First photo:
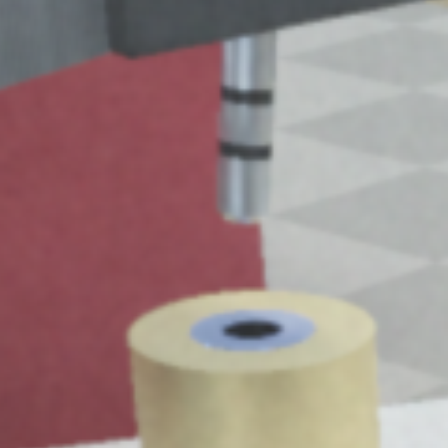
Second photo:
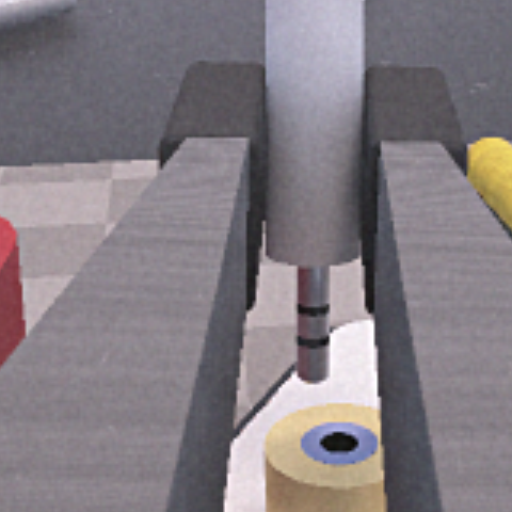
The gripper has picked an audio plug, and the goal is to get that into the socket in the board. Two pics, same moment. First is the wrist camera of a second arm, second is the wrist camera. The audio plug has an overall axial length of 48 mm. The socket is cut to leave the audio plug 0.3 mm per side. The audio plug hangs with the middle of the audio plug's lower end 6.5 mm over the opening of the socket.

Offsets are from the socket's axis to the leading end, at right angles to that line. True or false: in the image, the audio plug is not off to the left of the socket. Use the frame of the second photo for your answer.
False
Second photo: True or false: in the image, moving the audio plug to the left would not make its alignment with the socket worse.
False
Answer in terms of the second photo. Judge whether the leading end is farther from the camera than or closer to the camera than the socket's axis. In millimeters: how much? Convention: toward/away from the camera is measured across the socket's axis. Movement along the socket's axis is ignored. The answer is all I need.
Farther, 1.9 mm
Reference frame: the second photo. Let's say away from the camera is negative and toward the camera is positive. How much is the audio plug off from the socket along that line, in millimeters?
-1.9 mm
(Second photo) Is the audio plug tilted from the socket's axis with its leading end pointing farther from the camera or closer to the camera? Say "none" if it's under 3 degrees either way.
Closer
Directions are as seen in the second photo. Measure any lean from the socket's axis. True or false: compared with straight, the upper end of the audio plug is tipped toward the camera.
False
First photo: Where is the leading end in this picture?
(242, 218)
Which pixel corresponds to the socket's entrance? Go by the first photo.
(252, 330)
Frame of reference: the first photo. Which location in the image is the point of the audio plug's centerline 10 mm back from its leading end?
(248, 64)
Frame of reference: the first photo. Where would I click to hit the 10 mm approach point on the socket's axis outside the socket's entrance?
(240, 181)
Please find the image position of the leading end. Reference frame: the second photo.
(312, 379)
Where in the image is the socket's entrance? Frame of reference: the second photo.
(339, 443)
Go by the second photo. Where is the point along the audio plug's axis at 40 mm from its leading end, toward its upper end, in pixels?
(314, 5)
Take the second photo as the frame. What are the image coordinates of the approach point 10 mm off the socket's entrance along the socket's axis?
(338, 359)
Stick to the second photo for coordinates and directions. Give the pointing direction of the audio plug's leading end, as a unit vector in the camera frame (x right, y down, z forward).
[0.00, 0.99, 0.16]
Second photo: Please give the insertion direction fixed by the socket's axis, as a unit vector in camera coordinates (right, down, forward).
[0.01, 0.96, 0.29]
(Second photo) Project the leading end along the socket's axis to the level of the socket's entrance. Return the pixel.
(313, 433)
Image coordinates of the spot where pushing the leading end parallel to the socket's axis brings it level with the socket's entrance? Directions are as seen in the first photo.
(249, 313)
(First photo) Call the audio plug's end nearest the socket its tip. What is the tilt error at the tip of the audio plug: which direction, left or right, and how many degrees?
Left, 7°
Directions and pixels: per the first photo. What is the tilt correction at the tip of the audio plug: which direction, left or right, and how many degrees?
Right, 7°
